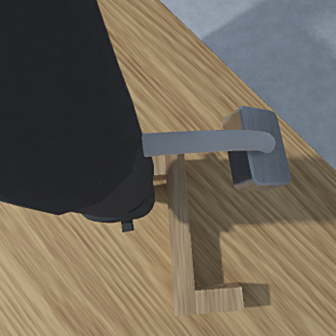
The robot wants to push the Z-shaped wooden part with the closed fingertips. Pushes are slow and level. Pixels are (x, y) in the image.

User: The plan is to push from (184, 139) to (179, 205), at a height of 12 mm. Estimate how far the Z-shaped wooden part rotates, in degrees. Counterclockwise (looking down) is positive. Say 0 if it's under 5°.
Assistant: 0
